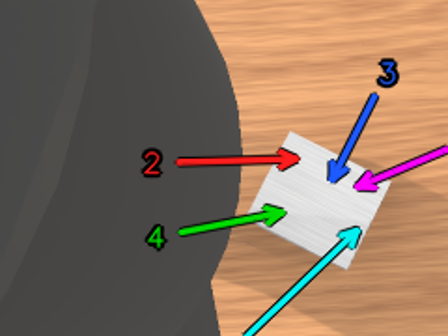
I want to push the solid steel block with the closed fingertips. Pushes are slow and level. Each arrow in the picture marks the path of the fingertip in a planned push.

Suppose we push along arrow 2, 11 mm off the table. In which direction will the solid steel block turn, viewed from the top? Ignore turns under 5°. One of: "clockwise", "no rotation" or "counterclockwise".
clockwise
